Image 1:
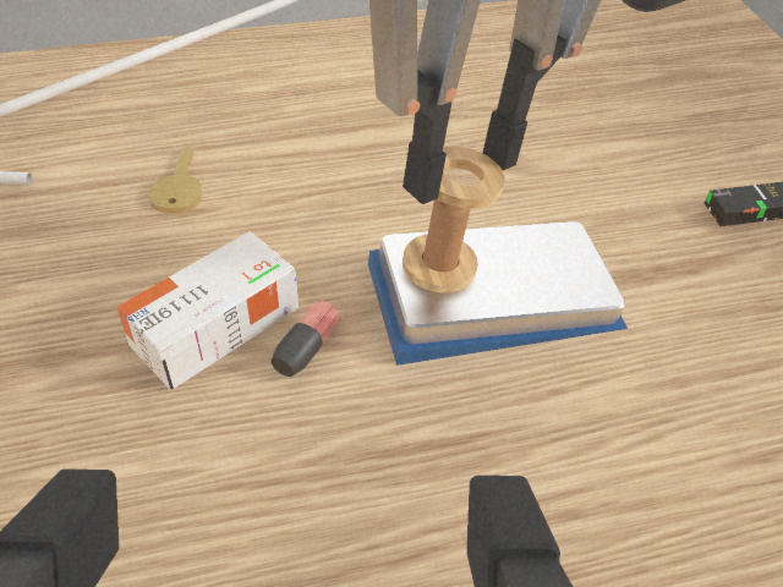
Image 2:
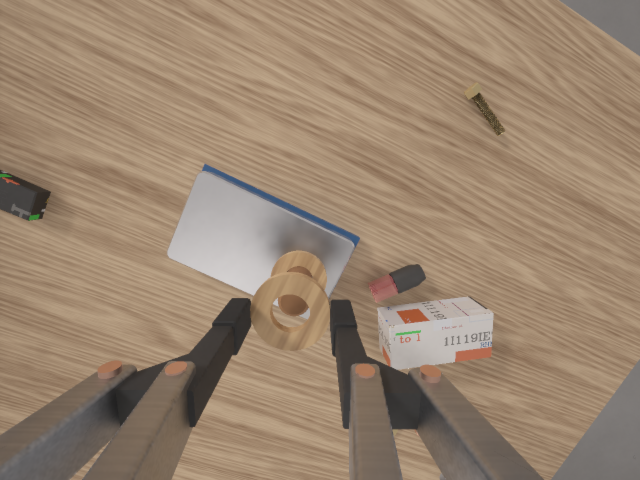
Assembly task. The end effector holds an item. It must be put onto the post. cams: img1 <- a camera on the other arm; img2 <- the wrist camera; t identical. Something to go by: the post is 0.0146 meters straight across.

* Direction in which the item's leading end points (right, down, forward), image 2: [0.03, -0.15, 0.99]
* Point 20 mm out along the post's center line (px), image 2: [289, 324]
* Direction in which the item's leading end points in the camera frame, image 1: [-0.14, 0.67, 0.72]
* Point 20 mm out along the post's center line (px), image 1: [462, 158]
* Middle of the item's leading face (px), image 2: [291, 309]
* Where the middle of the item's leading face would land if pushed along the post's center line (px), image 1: [456, 203]
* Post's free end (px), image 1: [453, 200]
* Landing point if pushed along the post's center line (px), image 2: [293, 298]
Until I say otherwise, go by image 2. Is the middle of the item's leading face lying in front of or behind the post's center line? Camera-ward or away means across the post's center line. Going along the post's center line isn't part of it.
In front
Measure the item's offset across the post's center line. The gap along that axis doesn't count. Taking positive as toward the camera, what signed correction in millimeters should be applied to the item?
-2 mm
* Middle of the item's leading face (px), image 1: [460, 181]
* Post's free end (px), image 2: [293, 302]
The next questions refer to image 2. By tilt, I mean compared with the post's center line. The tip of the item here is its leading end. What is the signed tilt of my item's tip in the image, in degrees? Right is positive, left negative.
2°
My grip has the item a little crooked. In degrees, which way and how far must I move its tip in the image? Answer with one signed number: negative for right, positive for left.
2°
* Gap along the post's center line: 11 mm
